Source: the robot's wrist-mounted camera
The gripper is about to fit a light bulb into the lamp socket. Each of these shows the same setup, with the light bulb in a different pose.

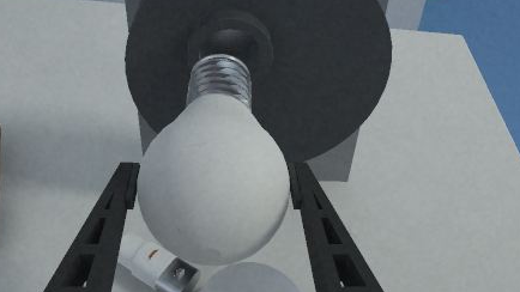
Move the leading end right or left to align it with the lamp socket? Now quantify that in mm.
4 mm right
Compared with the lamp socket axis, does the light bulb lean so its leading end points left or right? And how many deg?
2° right
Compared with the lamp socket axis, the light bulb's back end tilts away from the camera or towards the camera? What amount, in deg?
7° away
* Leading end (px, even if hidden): (220, 76)
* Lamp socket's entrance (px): (230, 57)
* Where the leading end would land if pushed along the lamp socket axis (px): (220, 62)
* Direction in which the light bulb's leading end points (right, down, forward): [0.05, -0.66, 0.75]
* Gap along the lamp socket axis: 12 mm

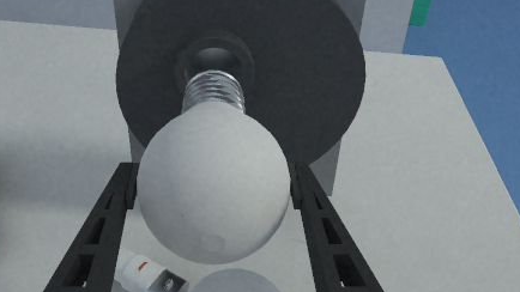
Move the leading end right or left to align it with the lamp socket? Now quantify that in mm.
0 mm
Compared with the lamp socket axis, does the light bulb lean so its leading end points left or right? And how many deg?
0°
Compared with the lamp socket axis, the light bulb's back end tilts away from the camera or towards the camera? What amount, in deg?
0°
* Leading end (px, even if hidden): (213, 94)
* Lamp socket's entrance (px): (214, 74)
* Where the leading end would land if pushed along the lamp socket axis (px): (213, 73)
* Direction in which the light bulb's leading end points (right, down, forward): [0.00, -0.50, 0.86]
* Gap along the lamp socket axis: 19 mm

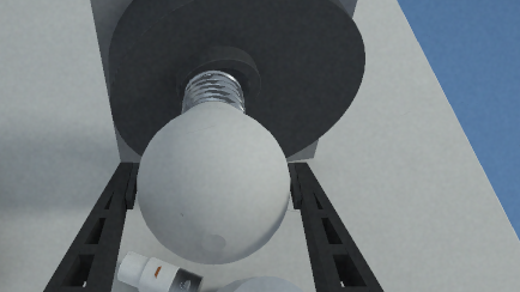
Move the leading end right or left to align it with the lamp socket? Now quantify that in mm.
3 mm right
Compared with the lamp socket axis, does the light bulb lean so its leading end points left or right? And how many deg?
8° right
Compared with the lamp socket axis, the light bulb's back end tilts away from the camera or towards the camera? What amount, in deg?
16° towards
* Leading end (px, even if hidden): (213, 94)
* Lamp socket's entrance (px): (220, 91)
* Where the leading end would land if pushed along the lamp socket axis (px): (211, 88)
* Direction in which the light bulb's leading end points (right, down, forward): [0.00, -0.50, 0.87]
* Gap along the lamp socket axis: 4 mm

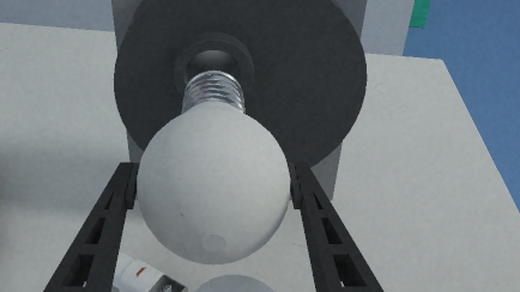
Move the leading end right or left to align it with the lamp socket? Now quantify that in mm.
0 mm
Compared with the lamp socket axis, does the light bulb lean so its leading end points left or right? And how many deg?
0°
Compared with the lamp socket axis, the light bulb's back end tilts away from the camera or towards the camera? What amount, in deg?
0°
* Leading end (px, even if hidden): (213, 94)
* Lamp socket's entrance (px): (213, 76)
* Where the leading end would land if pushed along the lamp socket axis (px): (213, 76)
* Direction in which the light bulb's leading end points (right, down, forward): [0.00, -0.50, 0.87]
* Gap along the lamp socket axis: 16 mm

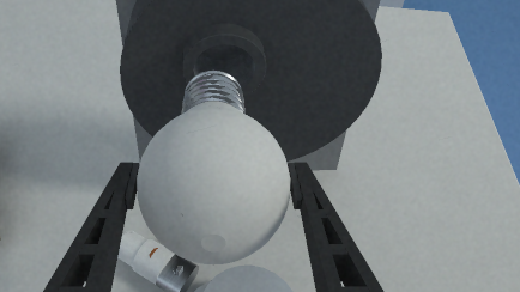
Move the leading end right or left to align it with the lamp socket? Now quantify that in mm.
5 mm right
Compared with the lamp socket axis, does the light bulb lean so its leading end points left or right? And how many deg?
1° right
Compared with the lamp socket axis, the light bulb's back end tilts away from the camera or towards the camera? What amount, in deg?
9° towards
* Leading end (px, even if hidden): (213, 94)
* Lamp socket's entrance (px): (224, 70)
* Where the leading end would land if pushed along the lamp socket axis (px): (213, 77)
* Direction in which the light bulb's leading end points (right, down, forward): [0.00, -0.50, 0.87]
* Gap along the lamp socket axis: 12 mm

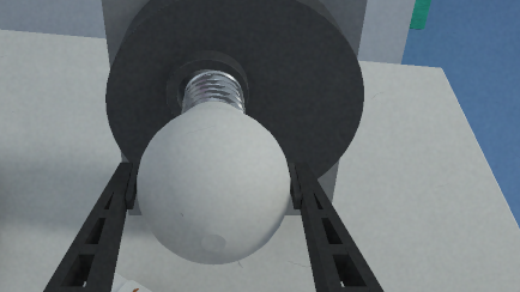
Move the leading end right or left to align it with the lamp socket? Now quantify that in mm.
3 mm left
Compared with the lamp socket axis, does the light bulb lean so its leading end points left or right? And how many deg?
0°
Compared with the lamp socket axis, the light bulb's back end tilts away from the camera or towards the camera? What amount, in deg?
0°
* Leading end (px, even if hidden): (213, 94)
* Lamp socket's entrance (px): (207, 96)
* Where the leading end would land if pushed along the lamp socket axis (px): (213, 86)
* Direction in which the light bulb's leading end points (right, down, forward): [0.00, -0.50, 0.87]
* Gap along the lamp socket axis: 8 mm

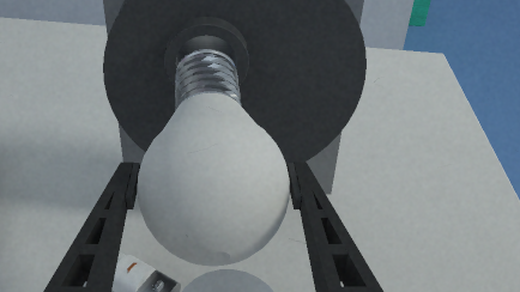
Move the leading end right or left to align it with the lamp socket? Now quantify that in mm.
0 mm
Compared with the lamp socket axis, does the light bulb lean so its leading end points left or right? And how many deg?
4° left
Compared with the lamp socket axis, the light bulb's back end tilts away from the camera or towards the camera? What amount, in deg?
14° away
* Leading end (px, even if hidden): (205, 71)
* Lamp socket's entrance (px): (206, 63)
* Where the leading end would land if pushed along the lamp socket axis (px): (206, 57)
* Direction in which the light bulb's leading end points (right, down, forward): [-0.06, -0.70, 0.71]
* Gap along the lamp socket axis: 13 mm

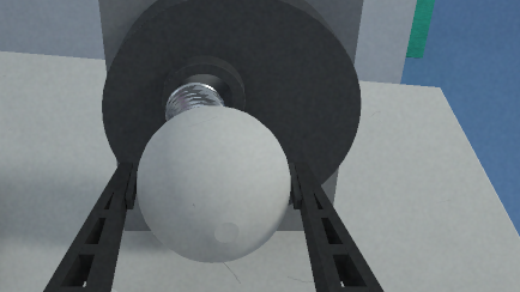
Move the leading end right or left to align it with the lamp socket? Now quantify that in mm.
4 mm right
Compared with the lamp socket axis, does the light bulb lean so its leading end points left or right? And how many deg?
8° left
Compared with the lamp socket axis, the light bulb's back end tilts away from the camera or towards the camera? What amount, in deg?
4° towards
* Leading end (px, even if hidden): (194, 108)
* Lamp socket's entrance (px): (203, 101)
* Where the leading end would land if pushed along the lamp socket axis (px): (194, 100)
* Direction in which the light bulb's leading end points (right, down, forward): [-0.15, -0.39, 0.91]
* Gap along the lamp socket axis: 7 mm
